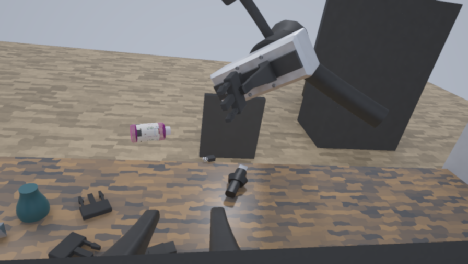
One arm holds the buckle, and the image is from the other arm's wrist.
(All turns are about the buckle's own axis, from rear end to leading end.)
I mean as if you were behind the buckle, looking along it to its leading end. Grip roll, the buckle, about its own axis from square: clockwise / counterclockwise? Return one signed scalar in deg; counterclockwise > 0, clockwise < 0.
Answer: 13

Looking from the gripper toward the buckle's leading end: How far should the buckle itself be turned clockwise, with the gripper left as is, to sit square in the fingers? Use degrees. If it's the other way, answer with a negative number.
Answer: 13

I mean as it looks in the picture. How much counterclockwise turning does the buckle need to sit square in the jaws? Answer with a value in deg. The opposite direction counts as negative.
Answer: 13

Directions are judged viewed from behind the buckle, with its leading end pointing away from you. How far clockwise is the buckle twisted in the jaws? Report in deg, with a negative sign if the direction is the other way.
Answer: -13
